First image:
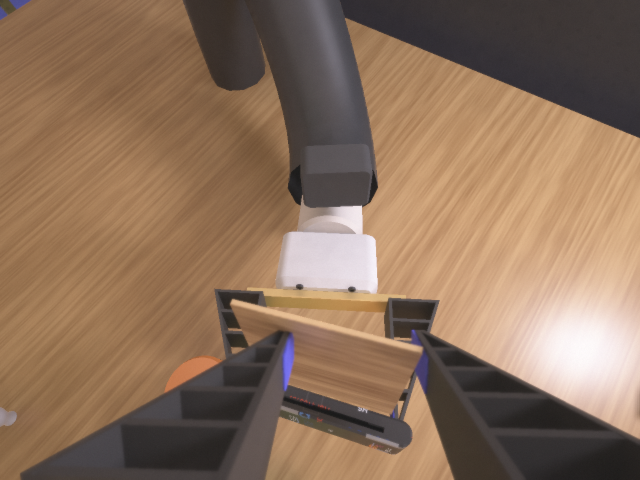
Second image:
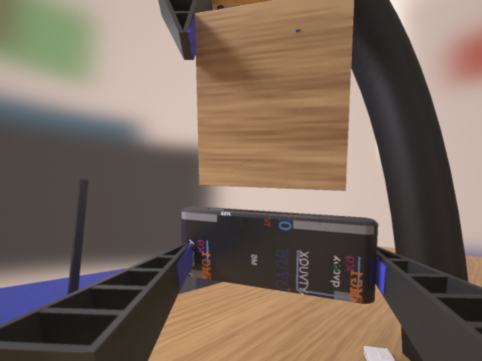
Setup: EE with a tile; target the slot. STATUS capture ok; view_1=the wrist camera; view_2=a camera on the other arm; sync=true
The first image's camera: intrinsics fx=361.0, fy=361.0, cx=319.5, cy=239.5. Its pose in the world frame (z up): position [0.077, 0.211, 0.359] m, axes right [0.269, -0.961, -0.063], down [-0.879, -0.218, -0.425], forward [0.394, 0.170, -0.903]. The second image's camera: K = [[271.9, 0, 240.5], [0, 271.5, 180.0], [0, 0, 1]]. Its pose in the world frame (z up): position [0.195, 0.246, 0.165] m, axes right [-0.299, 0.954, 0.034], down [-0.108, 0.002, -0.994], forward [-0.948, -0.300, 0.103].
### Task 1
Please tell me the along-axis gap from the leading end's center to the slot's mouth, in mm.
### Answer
12 mm
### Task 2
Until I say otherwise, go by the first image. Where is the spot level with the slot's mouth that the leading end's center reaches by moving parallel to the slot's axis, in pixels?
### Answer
(326, 398)
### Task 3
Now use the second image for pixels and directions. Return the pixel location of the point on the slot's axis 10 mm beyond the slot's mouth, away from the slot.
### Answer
(272, 190)
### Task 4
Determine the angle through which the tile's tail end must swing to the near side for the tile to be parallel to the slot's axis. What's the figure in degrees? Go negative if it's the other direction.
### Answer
-3
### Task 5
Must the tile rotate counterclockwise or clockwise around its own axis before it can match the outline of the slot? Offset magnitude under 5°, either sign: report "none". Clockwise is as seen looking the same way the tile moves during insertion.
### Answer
none
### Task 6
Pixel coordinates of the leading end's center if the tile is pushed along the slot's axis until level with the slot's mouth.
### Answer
(266, 215)
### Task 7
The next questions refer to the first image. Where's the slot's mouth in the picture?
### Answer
(320, 409)
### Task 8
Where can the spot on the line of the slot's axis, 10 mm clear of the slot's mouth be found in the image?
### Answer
(319, 405)
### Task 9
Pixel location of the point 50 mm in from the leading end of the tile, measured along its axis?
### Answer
(323, 352)
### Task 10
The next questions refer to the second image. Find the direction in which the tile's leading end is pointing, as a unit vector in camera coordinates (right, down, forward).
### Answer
[0.01, 0.99, 0.13]
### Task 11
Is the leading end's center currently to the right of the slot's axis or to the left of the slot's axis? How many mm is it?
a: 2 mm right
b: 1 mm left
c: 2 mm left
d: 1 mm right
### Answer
c
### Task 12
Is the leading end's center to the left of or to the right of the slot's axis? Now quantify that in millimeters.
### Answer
left, 2 mm
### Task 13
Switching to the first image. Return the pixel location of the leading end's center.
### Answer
(325, 392)
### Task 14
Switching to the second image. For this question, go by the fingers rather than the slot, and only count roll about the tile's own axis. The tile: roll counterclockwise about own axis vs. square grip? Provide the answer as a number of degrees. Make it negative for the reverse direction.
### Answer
-14
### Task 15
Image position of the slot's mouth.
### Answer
(272, 212)
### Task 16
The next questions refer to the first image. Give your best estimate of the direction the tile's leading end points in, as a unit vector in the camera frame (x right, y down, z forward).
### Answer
[0.03, 0.62, 0.78]
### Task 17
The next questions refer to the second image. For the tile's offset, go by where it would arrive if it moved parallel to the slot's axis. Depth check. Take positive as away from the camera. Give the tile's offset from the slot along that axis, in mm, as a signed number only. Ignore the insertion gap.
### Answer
-5
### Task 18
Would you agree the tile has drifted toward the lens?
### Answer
Yes
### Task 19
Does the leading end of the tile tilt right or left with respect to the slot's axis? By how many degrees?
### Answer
0°
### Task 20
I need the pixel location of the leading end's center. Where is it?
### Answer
(267, 187)
